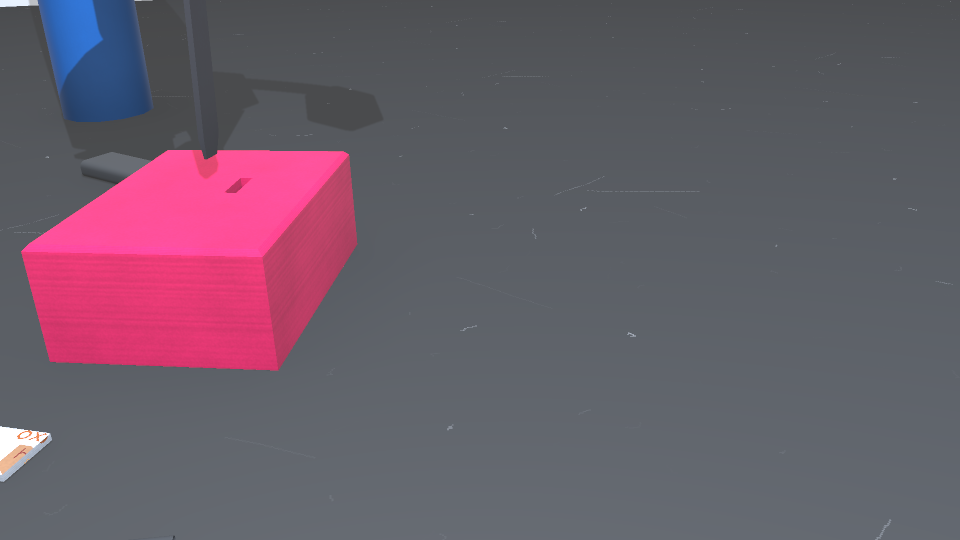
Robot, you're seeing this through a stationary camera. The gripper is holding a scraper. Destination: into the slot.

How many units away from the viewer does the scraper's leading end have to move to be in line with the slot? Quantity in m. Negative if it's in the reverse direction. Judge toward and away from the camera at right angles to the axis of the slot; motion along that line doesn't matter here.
-0.006
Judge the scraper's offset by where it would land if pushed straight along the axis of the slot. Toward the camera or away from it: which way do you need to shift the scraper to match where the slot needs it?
Toward
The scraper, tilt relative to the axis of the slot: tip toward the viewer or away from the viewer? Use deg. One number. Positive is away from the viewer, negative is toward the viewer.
-4
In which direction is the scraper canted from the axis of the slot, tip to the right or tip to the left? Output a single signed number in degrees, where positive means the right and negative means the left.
-3
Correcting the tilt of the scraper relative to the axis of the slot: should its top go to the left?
Yes
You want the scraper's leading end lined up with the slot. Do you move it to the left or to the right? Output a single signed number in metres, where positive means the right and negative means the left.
0.008
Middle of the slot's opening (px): (238, 185)
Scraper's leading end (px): (210, 156)
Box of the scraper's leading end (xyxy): [204, 153, 217, 159]
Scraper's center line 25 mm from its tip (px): (203, 89)
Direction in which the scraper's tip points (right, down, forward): [0.00, 0.94, 0.33]
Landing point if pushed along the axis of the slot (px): (214, 182)
